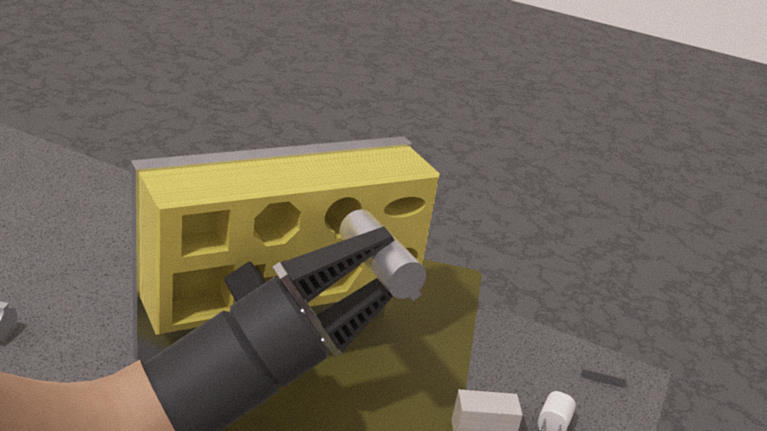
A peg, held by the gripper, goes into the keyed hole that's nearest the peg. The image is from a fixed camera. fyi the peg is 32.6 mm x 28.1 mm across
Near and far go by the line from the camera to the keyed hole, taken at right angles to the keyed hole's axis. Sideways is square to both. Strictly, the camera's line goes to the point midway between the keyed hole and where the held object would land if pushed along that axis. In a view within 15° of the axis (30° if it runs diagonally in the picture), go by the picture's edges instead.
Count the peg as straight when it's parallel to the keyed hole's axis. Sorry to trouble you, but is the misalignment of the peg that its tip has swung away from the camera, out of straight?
Yes
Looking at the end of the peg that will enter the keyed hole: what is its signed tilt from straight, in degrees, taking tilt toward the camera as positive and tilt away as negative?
-2°
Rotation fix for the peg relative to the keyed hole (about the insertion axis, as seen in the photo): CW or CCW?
CW
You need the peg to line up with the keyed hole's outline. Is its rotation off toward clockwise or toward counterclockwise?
It's off toward counterclockwise.
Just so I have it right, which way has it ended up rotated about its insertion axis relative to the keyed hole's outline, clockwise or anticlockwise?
Anticlockwise
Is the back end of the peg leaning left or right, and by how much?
Right, 2°
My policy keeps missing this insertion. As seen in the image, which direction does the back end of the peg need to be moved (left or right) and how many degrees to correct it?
Left, 2 degrees
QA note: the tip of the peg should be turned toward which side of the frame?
Right
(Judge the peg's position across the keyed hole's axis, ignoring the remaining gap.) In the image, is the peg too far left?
No
